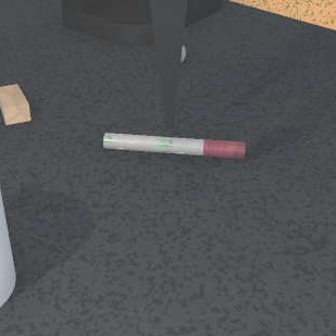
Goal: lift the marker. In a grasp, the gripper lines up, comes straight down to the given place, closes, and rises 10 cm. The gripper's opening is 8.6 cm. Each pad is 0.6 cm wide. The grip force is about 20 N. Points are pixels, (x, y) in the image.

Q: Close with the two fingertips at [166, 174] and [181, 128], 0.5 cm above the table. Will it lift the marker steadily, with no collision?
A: Yes
